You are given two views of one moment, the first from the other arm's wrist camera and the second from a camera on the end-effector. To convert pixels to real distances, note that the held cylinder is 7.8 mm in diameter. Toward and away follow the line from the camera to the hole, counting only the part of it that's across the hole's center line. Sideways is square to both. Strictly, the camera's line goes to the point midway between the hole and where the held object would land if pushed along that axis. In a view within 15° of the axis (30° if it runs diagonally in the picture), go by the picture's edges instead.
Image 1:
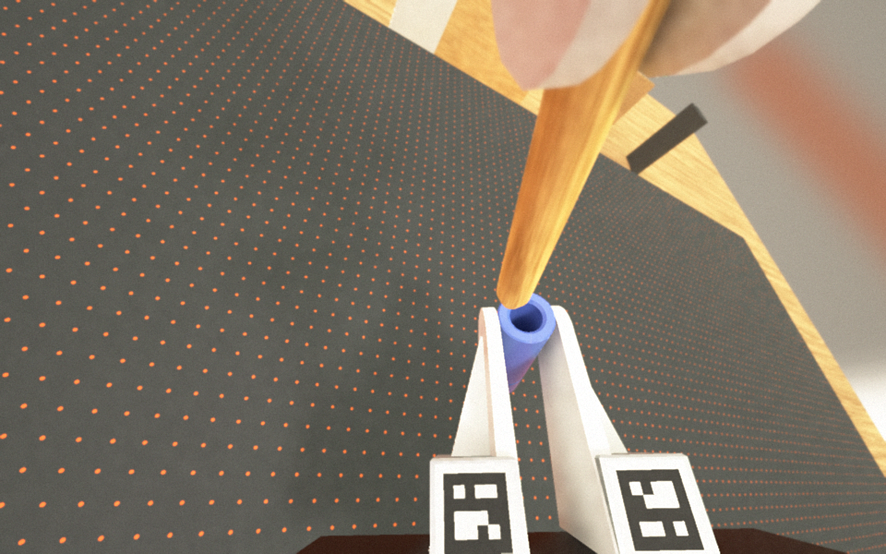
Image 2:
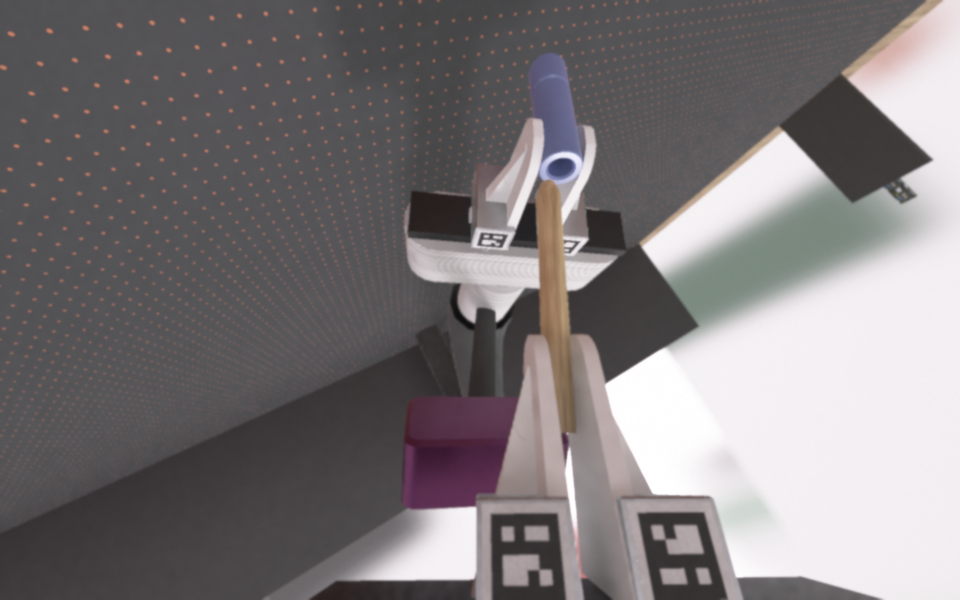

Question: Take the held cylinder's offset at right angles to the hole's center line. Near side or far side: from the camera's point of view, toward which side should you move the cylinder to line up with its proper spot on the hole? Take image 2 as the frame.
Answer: Far side

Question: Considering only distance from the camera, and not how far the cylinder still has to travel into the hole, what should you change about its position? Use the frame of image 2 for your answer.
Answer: Move it farther from the camera

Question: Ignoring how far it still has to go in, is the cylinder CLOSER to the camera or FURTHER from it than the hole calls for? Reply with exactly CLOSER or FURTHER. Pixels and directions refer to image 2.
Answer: CLOSER

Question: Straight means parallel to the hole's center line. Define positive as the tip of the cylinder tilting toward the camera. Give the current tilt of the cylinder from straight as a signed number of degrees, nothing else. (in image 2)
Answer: 4

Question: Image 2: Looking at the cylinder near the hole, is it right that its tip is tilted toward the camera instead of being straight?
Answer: Yes

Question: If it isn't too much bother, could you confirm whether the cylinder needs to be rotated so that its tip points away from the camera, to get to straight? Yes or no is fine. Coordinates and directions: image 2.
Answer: Yes

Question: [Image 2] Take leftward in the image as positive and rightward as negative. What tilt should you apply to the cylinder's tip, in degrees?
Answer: 3°

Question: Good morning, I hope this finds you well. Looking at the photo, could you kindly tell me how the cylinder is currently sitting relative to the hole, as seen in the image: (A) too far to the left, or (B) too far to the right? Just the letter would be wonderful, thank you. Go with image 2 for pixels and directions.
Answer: A

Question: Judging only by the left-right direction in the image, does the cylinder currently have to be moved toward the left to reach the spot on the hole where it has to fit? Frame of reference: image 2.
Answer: No
